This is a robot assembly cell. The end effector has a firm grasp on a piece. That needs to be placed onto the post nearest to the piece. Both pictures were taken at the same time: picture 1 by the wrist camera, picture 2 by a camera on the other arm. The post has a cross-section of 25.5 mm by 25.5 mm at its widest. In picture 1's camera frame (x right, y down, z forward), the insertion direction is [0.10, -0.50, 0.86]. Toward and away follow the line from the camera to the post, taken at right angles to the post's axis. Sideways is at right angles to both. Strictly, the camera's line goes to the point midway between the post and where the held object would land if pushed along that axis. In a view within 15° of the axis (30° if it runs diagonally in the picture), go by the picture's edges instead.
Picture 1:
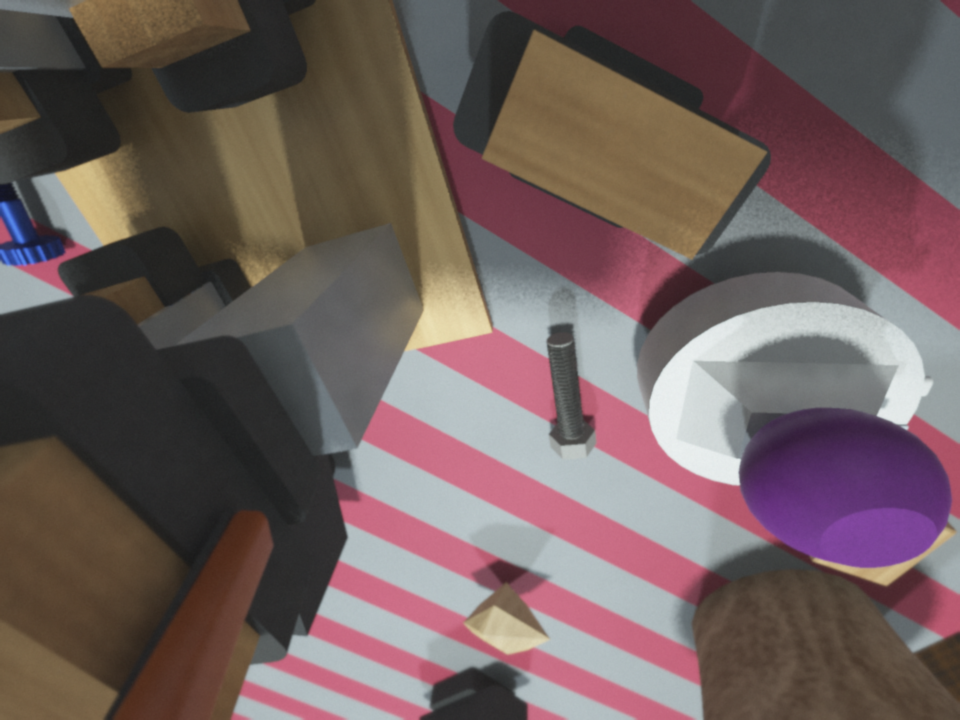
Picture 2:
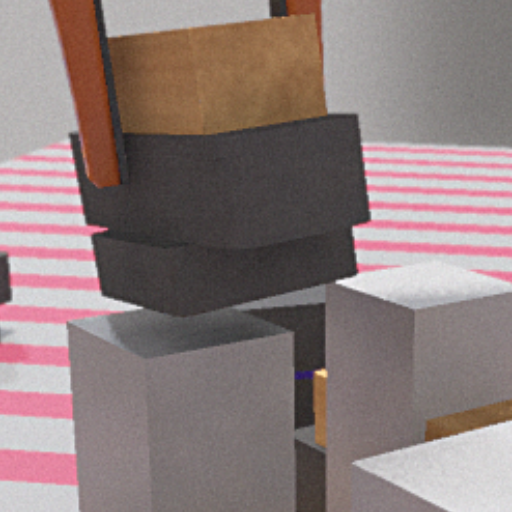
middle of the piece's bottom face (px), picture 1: [200, 426]
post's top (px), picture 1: [262, 403]
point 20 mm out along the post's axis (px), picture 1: [191, 488]
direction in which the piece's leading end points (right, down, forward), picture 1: [0.00, -0.58, 0.81]
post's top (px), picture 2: [178, 326]
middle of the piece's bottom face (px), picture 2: [228, 285]
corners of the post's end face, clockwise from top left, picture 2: [66, 320], [208, 297], [293, 331], [144, 359]
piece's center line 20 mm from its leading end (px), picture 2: [207, 157]
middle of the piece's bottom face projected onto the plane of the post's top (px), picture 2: [229, 319]
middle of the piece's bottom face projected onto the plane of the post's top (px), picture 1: [218, 407]
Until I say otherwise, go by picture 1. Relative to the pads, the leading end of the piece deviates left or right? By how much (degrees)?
0°
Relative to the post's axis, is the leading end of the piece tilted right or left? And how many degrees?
8° left
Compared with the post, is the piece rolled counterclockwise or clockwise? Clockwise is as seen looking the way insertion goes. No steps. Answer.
clockwise
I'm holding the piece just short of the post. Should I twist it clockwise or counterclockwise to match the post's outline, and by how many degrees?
Counterclockwise, 4 degrees.
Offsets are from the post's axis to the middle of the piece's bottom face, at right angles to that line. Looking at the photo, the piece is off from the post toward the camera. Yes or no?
No
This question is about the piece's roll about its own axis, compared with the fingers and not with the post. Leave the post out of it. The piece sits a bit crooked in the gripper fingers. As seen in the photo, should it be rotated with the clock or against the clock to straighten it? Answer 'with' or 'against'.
with
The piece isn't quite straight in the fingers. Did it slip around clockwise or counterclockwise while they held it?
It slipped around counterclockwise, 16 degrees.
